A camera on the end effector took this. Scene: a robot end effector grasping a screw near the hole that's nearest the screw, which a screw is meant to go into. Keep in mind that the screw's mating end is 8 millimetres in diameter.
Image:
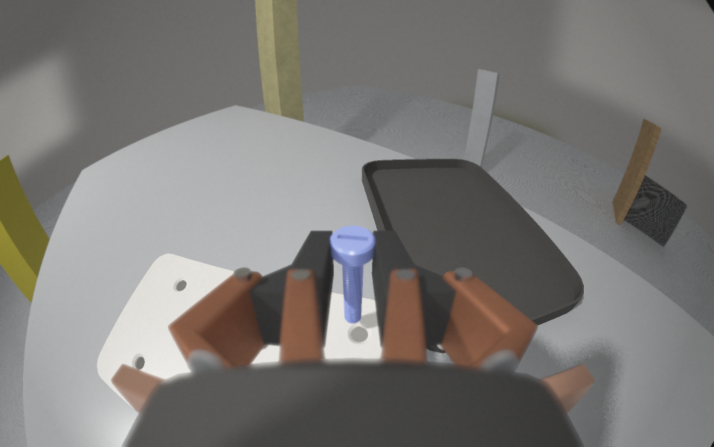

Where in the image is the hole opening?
(359, 333)
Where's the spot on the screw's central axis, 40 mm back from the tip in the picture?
(352, 254)
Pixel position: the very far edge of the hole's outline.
(359, 325)
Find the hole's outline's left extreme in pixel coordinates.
(350, 333)
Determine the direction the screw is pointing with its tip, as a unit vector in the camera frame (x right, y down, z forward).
[0.00, 0.80, 0.60]
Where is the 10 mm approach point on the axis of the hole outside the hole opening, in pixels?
(359, 325)
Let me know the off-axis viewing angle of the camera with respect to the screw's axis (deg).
33°
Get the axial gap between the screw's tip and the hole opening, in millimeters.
7.6 mm
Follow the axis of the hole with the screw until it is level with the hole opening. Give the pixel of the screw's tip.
(353, 323)
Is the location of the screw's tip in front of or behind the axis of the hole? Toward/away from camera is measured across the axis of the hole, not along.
behind
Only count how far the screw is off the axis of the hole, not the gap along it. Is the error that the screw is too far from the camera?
Yes
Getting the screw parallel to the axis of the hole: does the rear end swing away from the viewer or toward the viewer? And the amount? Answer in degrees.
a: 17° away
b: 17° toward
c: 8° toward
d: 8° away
c
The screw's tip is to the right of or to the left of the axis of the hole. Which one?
left
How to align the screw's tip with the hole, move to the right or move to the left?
right
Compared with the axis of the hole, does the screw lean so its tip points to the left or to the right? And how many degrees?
left, 2°
